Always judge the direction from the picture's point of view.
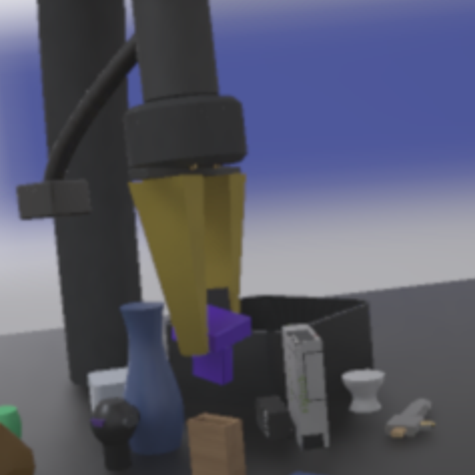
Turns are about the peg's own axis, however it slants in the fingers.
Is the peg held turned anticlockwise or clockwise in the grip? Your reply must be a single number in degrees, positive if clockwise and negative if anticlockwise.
15
